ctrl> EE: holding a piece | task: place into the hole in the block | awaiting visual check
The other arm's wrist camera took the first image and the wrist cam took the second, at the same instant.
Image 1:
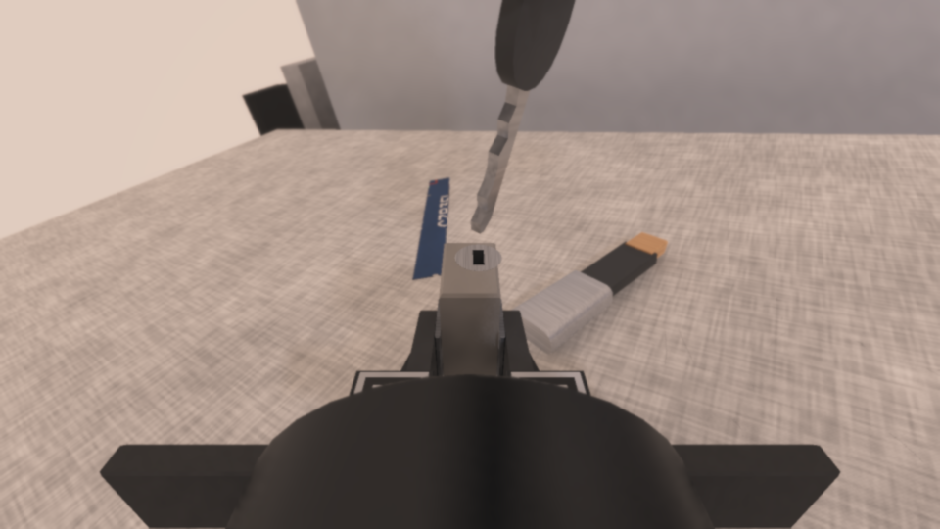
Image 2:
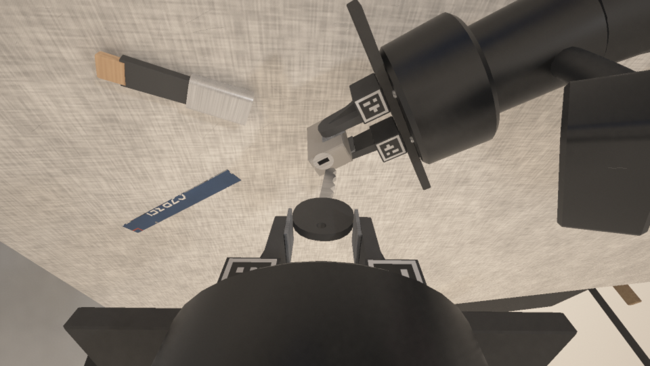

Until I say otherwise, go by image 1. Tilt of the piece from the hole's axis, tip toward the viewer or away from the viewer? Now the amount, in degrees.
4 degrees toward
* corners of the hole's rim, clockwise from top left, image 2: (317, 162), (327, 157), (329, 160), (319, 165)
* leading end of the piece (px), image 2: (331, 169)
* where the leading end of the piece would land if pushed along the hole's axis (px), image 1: (476, 267)
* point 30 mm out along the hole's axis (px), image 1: (480, 150)
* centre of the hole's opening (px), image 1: (478, 257)
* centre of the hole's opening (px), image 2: (323, 161)
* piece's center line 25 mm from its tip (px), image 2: (327, 191)

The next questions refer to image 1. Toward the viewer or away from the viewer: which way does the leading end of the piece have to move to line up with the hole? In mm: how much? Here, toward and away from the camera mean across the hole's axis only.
5 mm away

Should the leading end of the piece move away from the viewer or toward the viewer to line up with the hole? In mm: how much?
5 mm away

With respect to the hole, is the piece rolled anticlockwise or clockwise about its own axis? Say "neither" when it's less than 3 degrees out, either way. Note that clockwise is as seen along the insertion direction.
clockwise

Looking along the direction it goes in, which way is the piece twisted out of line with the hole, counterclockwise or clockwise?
It's twisted 29° clockwise out of line.
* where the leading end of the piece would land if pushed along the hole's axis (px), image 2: (330, 158)
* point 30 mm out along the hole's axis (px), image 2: (326, 193)

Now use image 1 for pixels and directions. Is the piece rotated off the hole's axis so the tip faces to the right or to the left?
left

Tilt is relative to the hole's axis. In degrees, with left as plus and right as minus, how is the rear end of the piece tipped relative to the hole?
-14°
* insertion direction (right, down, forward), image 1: [0.00, 0.81, 0.58]
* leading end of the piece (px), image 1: (477, 230)
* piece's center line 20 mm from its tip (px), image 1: (499, 152)
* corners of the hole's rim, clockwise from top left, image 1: (472, 250), (483, 250), (484, 265), (472, 265)

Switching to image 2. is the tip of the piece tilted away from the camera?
yes

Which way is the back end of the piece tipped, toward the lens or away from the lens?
Toward the lens
